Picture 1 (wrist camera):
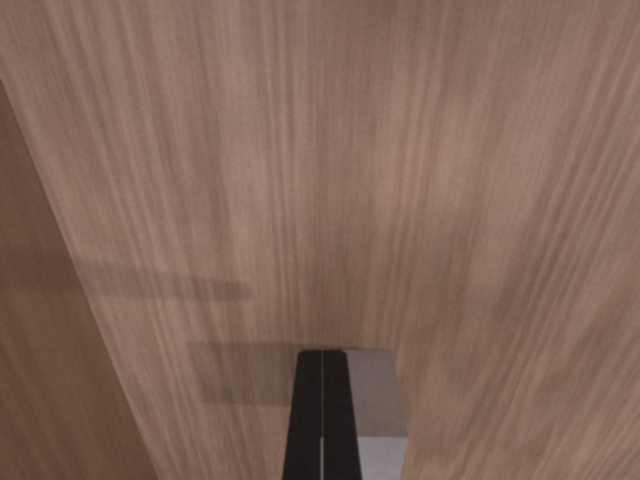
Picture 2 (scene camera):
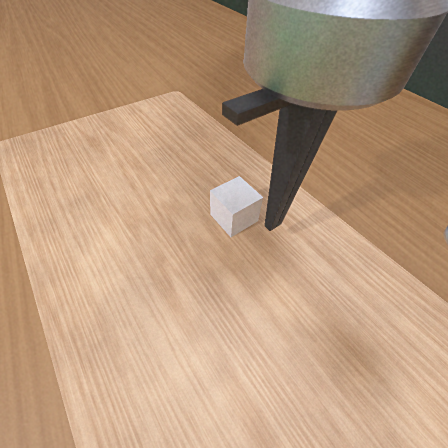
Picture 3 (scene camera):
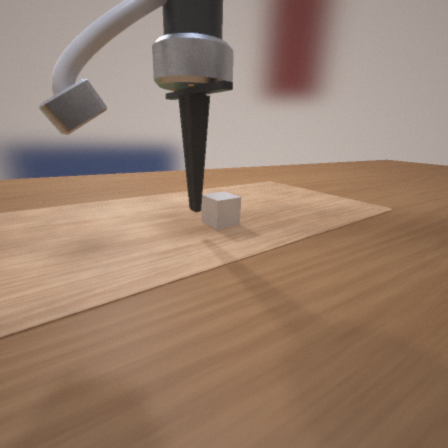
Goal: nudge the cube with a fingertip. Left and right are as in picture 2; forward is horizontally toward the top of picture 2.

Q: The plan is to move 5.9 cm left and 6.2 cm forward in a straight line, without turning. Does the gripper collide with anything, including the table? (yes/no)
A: yes
